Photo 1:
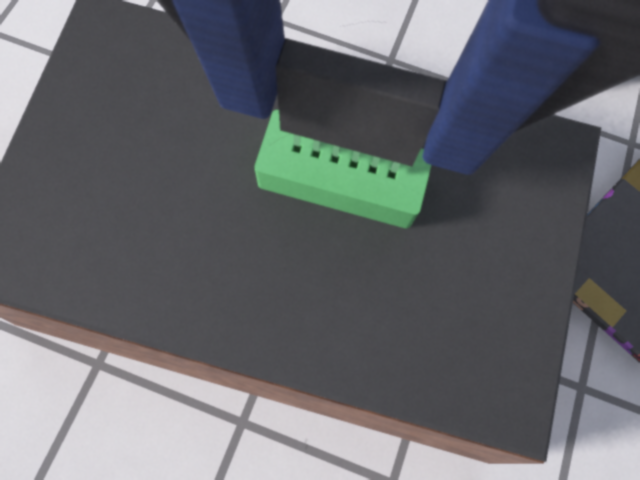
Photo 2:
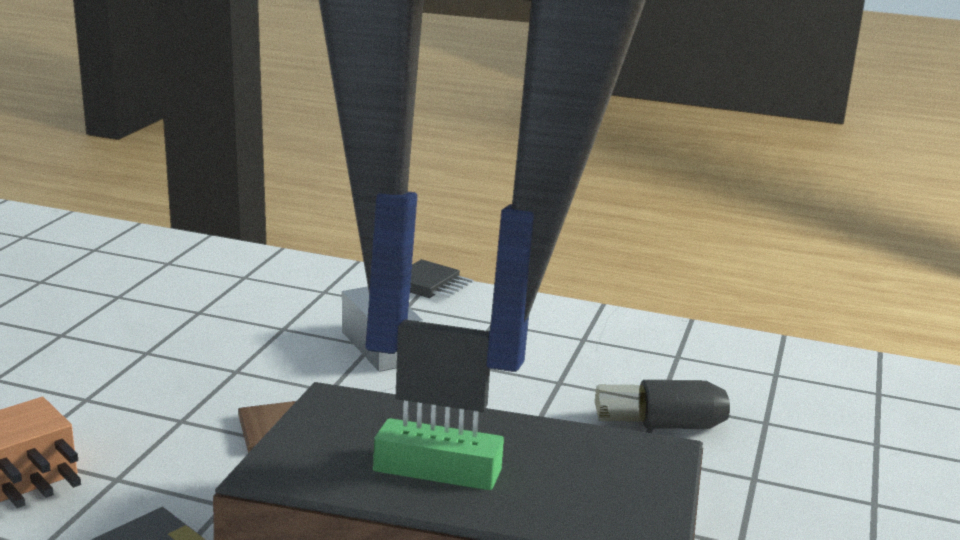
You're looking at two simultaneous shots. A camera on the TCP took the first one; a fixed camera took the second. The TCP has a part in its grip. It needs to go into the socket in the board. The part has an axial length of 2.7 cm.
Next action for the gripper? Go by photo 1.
It's lined up and straight, so guide it straight in.
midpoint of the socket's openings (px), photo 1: x=344, y=160
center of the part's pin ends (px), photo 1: x=345, y=156
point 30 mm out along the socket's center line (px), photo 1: x=361, y=68
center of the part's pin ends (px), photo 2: x=439, y=430
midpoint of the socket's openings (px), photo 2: x=439, y=437
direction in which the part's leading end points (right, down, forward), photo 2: [-0.06, 0.95, 0.31]
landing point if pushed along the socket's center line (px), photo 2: x=439, y=437
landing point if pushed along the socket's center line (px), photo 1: x=344, y=160
